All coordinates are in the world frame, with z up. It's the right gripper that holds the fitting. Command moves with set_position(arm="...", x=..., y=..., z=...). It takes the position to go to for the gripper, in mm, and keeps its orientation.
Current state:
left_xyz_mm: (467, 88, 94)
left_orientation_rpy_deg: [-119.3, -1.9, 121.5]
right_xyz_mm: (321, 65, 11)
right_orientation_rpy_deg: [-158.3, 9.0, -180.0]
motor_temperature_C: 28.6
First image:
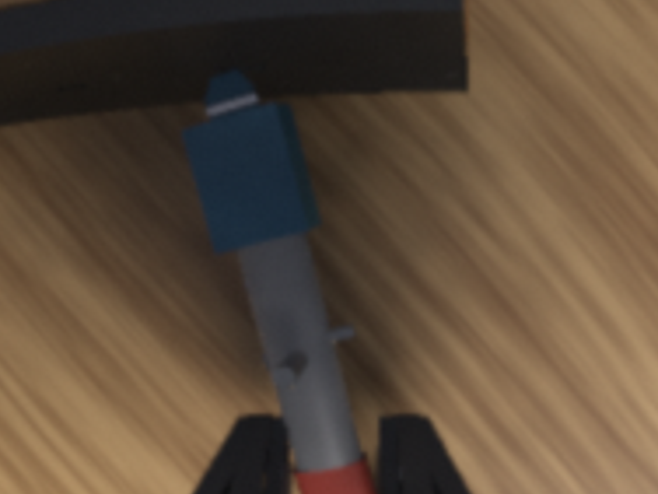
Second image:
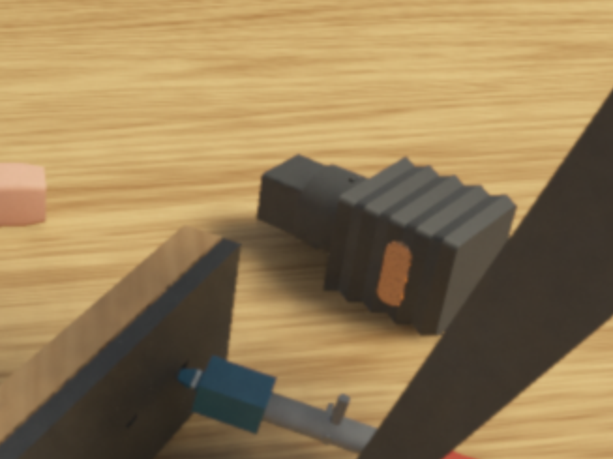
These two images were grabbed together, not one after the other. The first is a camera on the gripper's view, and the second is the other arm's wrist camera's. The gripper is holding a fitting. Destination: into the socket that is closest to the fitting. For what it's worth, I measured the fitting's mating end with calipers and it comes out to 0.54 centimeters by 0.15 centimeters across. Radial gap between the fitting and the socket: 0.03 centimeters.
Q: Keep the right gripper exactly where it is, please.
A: set_position(arm="right", x=321, y=65, z=11)
